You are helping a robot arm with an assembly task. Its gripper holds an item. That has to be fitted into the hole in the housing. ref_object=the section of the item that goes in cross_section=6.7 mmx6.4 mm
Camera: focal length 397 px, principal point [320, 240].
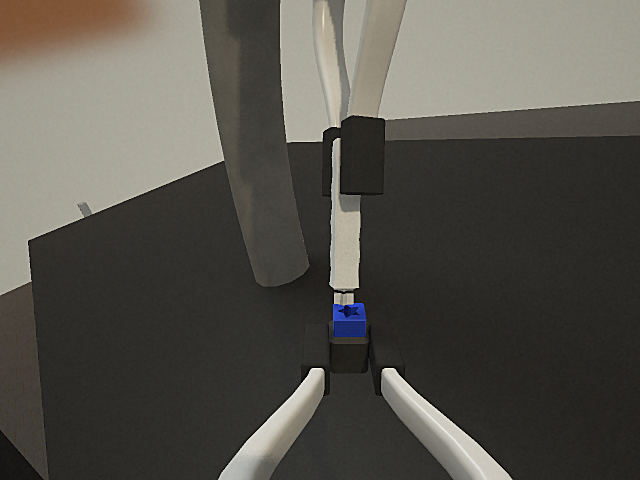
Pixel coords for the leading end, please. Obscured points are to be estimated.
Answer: [343, 303]
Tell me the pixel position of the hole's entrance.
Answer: [349, 311]
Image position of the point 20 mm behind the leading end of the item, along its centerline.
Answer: [344, 246]
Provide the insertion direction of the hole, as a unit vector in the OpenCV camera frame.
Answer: [0.01, 0.91, 0.41]
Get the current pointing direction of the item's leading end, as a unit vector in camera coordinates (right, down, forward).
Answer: [-0.02, 1.00, 0.06]
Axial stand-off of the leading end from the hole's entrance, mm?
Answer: 3.7 mm
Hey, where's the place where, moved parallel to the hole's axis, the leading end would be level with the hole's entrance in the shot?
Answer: [343, 312]
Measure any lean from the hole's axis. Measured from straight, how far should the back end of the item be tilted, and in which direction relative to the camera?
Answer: 20.8°, toward the camera
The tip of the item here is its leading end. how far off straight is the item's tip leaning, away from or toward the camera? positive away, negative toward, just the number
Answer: -20.8°
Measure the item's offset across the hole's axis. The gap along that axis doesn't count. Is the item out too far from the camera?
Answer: No
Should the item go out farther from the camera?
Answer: Yes
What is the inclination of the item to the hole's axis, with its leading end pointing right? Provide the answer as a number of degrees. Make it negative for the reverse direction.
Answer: 0.0
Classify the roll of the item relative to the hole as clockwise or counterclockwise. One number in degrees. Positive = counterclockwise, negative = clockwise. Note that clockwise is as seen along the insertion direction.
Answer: 11.3
